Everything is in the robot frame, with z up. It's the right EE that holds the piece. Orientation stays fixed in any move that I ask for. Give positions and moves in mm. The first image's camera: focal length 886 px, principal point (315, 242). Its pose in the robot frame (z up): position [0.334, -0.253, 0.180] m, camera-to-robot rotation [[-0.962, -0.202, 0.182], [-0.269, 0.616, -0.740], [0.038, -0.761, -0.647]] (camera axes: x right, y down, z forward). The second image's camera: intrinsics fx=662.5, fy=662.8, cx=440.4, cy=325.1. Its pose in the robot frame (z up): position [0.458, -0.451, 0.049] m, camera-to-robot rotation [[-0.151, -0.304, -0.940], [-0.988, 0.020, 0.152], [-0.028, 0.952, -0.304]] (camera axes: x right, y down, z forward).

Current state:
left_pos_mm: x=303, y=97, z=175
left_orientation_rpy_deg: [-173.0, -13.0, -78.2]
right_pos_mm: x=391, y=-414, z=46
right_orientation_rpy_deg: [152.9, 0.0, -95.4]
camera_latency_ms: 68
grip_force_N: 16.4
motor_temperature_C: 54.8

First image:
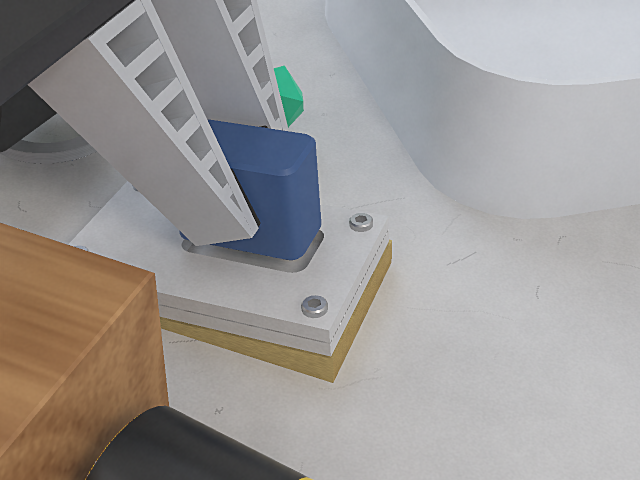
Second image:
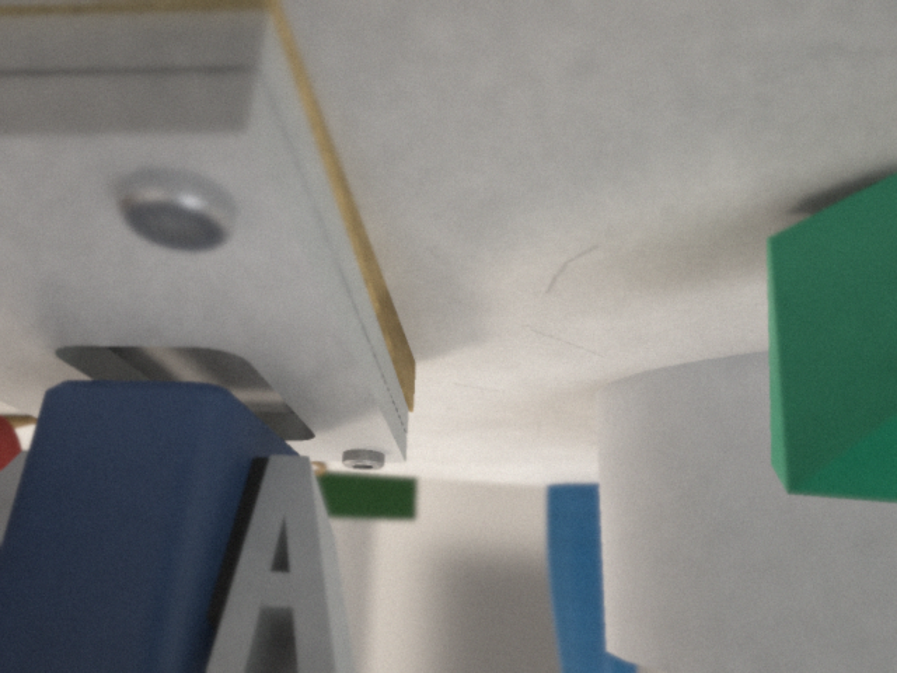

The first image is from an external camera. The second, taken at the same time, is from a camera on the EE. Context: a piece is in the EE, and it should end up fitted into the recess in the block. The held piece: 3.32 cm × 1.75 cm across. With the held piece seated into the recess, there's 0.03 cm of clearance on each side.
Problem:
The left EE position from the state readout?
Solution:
x=303, y=97, z=175

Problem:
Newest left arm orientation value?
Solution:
[-173.0, -13.0, -78.2]

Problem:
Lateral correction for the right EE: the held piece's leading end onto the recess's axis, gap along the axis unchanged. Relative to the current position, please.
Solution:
x=0, y=0, z=0
